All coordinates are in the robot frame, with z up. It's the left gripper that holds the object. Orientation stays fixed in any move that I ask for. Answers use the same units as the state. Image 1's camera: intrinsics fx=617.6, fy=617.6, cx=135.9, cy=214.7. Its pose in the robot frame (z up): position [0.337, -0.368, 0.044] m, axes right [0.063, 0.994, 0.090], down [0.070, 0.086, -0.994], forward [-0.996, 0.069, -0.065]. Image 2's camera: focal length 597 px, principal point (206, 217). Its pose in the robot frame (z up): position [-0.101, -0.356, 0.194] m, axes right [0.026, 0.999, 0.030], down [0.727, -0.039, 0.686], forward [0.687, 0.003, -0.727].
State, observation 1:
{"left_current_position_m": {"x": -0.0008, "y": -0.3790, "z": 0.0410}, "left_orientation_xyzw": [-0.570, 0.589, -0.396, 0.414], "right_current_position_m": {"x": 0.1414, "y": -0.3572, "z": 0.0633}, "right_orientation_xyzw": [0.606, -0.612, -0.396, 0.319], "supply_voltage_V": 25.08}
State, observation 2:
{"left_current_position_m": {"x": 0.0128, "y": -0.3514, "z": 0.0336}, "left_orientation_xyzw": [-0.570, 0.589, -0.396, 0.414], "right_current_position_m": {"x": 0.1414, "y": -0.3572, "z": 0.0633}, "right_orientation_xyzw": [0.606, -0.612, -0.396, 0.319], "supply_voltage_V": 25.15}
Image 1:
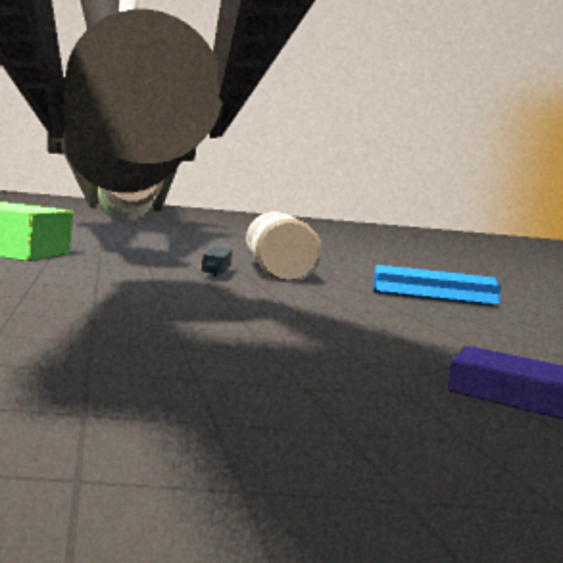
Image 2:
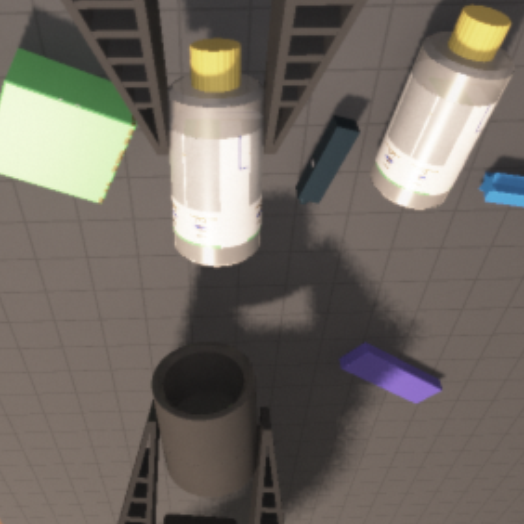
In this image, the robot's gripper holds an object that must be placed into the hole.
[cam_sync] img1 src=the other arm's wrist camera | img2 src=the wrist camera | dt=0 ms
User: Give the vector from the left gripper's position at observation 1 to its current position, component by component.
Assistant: {"x": 0.0136, "y": 0.0276, "z": -0.0074}
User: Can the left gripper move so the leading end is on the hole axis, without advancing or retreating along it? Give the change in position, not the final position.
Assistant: {"x": 0.0005, "y": -0.0109, "z": 0.0003}
